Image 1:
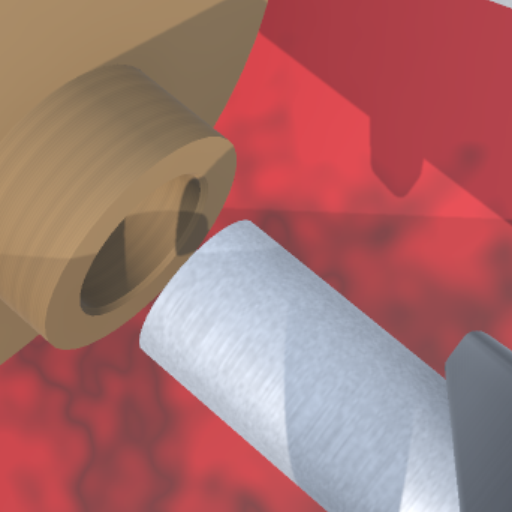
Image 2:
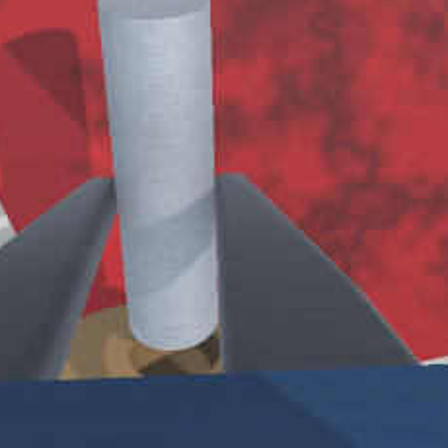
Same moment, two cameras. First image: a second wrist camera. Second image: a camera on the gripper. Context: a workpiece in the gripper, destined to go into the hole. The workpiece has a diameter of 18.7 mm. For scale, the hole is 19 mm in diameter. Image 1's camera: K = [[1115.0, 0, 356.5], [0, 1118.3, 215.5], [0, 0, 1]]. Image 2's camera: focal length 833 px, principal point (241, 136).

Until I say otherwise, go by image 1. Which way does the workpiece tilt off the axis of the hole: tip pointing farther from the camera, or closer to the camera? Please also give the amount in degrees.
0°
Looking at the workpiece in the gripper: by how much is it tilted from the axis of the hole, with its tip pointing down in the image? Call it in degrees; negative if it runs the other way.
0
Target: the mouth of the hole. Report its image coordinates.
(146, 245)
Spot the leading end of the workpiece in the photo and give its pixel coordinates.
(199, 286)
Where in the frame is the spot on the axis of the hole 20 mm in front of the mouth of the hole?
(279, 356)
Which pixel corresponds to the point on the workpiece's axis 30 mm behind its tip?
(406, 460)
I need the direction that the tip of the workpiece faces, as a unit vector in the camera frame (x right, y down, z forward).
[-0.77, -0.60, 0.22]
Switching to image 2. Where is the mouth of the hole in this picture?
(174, 347)
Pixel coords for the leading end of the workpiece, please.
(173, 318)
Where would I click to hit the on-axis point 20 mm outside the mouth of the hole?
(170, 275)
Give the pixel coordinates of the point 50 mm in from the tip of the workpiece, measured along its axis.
(160, 109)
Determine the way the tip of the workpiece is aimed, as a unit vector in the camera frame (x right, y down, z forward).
[0.01, 0.86, 0.51]
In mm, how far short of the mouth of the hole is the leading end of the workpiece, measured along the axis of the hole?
7.6 mm
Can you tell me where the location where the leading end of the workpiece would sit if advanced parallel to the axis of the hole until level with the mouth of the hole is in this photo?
(175, 344)
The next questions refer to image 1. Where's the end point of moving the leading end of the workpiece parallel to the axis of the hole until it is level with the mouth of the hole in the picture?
(150, 245)
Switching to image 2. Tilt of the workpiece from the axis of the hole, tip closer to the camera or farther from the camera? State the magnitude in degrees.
0°
